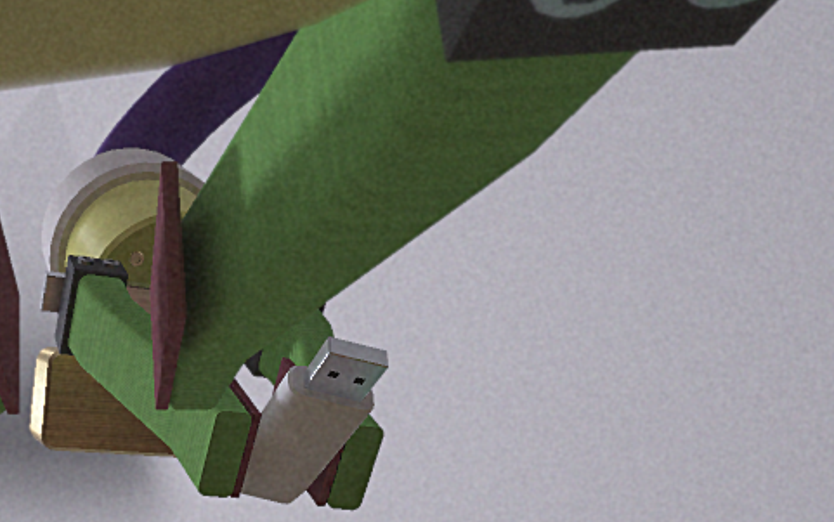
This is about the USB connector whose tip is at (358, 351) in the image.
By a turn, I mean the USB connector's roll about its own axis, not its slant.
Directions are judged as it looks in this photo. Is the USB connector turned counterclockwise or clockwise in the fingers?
clockwise
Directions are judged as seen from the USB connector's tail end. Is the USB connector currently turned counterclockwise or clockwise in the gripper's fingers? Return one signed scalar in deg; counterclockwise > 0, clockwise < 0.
9
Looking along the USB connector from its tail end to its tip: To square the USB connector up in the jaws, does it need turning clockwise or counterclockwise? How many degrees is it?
clockwise, 9°
